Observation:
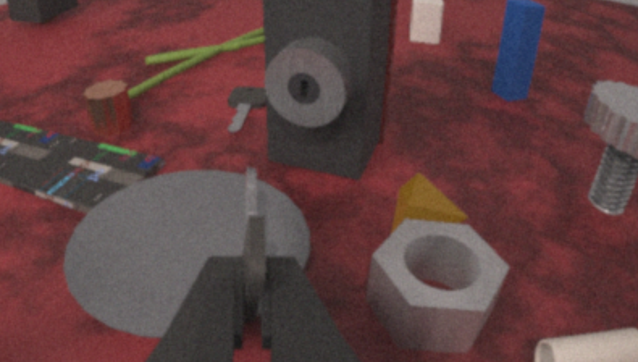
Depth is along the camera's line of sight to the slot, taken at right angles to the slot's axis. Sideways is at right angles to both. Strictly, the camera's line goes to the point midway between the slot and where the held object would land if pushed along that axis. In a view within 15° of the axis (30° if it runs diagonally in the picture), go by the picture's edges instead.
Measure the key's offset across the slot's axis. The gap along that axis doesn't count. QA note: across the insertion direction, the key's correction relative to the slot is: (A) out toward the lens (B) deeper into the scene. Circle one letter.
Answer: A
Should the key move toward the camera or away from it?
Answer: toward
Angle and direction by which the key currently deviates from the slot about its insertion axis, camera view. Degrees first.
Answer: 10° clockwise
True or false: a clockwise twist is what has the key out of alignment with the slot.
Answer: True
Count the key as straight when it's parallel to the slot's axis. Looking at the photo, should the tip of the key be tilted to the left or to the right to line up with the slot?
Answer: To the right.
